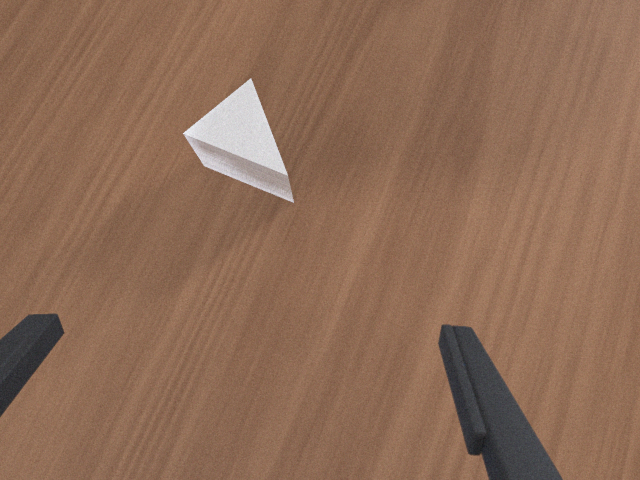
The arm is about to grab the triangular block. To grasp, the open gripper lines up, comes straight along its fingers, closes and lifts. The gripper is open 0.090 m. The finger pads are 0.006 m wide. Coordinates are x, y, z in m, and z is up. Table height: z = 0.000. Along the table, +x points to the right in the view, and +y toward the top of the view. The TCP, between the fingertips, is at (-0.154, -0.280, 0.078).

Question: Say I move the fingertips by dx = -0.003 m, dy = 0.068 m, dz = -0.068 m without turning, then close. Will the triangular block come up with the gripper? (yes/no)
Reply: yes

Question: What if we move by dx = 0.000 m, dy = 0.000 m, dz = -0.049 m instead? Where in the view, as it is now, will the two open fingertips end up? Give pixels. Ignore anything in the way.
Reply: (143, 332) and (404, 340)

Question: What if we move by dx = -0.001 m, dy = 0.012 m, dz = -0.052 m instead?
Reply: (146, 299) and (399, 306)
